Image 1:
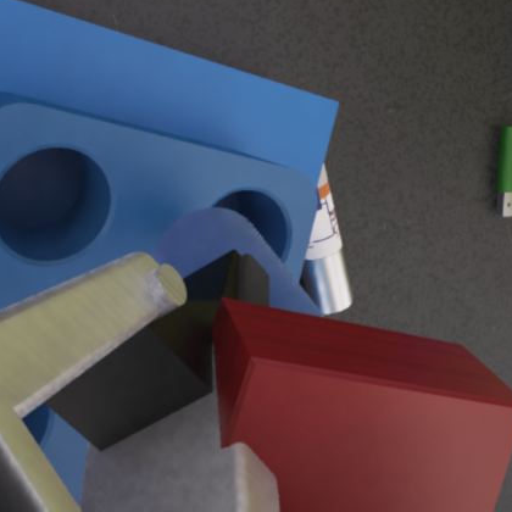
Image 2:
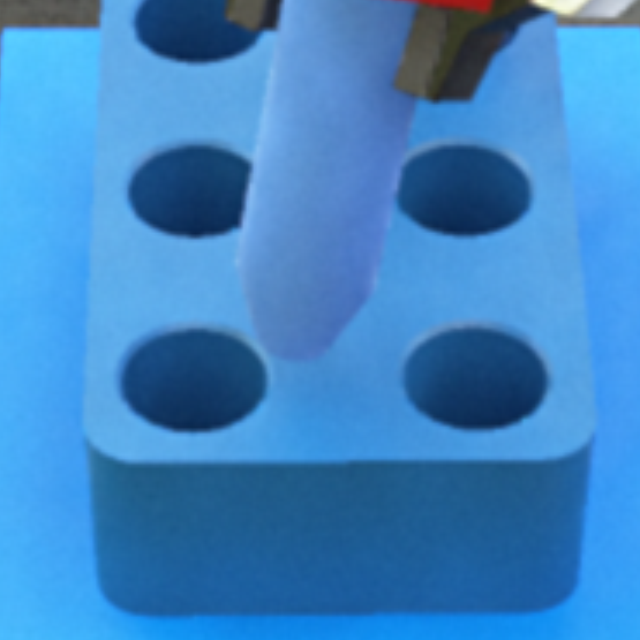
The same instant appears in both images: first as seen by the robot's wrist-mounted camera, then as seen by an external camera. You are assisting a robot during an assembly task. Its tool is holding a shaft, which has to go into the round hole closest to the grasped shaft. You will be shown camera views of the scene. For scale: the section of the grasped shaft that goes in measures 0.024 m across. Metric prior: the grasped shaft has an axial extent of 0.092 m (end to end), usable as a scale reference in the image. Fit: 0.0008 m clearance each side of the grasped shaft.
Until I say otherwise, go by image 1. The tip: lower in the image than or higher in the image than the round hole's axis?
Higher
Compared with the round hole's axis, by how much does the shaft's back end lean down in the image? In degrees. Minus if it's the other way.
+4
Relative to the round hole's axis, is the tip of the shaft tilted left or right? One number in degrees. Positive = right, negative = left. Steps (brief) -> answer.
Tip at [197, 239]
50 mm back along its center line: [251, 343]
If it were straight, that would be at [306, 314]
The difference has a component of 53.3 px left
At about 5.45 px/mm, that's 53.3 / 5.45 = 9.8 mm
Its back end leans asin(9.8 / 50) = 11° that way, so its tip points right
So: +11
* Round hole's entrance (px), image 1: [245, 240]
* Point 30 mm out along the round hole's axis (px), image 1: [304, 275]
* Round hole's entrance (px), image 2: [194, 376]
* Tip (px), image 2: [292, 338]
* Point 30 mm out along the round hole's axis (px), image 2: [189, 247]
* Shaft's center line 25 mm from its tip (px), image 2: [316, 219]
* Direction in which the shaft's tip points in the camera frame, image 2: [-0.19, 0.70, 0.69]
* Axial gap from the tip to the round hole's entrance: 8.7 mm
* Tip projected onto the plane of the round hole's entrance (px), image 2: [292, 374]
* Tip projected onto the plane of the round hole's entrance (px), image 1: [184, 230]
